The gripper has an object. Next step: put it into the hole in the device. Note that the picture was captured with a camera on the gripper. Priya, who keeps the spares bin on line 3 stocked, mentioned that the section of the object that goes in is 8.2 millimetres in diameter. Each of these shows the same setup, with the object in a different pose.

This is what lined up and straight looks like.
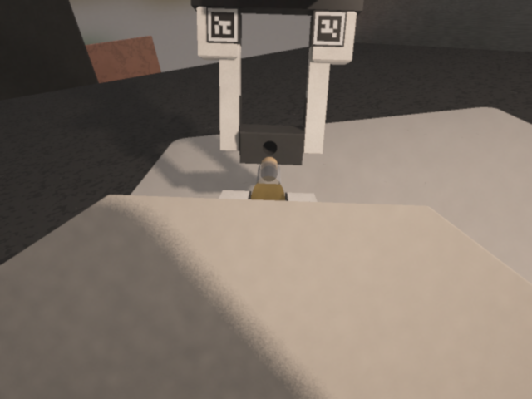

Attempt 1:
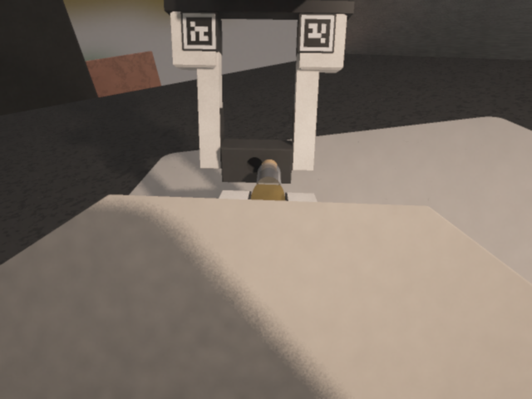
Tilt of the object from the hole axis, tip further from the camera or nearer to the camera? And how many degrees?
0 degrees
